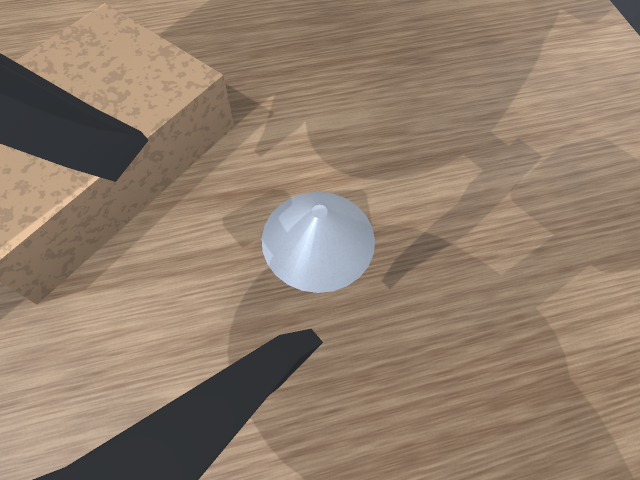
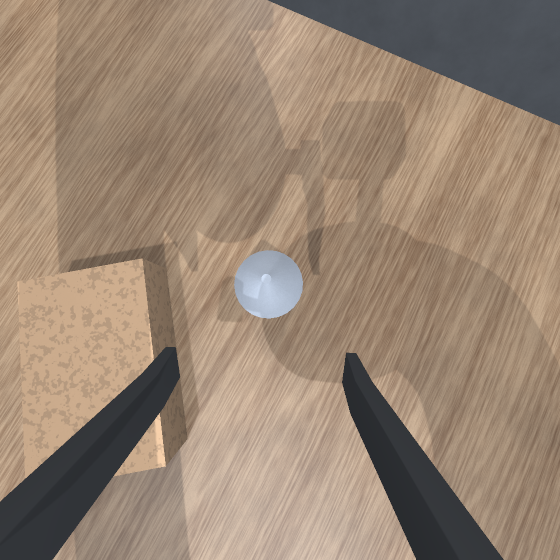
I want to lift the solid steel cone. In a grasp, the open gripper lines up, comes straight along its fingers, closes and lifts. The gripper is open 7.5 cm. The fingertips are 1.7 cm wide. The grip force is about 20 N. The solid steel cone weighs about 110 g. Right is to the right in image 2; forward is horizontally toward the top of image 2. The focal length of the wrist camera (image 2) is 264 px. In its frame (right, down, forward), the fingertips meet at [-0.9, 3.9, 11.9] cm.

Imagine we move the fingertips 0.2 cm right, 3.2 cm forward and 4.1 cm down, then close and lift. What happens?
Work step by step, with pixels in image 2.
Open fingertips: [209, 298] and [330, 301]
Their height above the table: 1.1 cm
Way in: clear.
The fingers overlap it by 0.3 cm from their tips.
They meet a corner or a slope.
That's too steep for friction to hold.
Answer: It slips out of the fingers as they lift.

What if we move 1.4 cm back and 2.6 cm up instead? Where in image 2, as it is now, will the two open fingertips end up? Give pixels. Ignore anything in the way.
[146, 414] and [362, 422]
